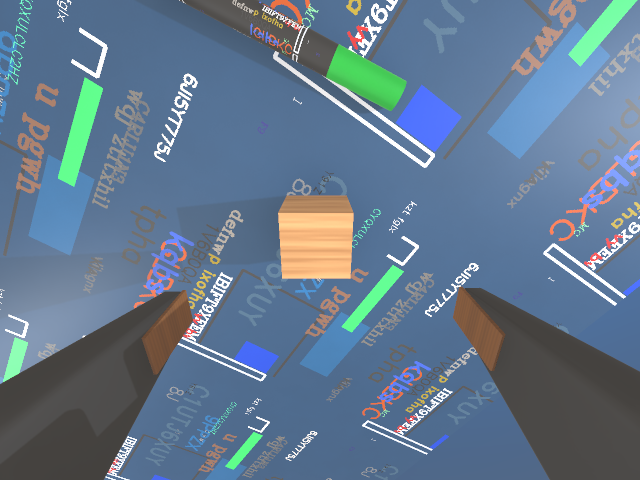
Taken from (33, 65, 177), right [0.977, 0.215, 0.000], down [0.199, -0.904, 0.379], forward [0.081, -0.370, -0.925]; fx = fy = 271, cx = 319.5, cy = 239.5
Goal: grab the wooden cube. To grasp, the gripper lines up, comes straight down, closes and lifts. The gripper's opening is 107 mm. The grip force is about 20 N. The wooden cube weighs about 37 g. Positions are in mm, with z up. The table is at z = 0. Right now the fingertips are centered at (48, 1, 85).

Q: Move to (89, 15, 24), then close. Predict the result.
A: A finger hits the wooden cube on the way in.

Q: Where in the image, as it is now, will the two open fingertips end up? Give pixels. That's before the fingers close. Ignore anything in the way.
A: (304, 238) and (481, 236)
